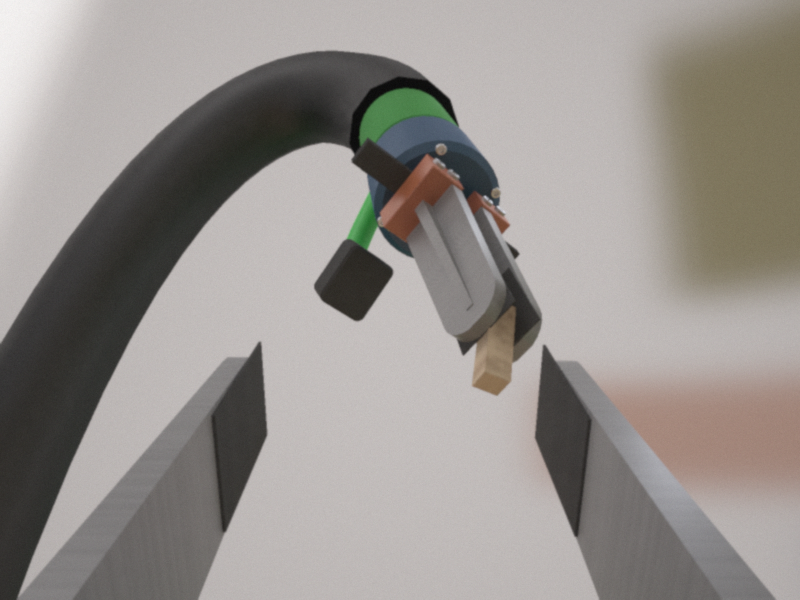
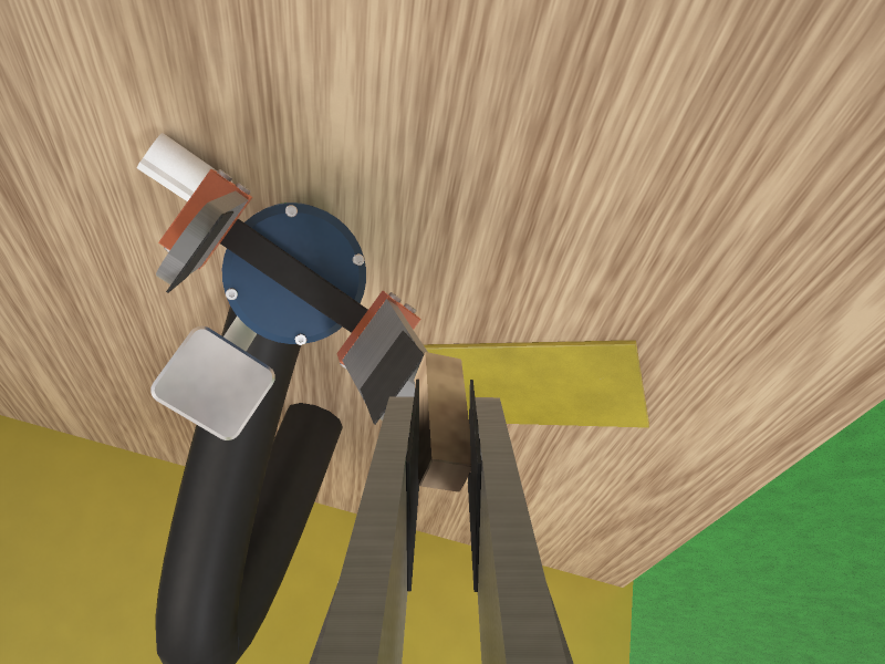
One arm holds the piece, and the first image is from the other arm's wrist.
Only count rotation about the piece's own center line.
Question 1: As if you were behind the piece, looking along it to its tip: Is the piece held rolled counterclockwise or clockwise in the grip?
clockwise
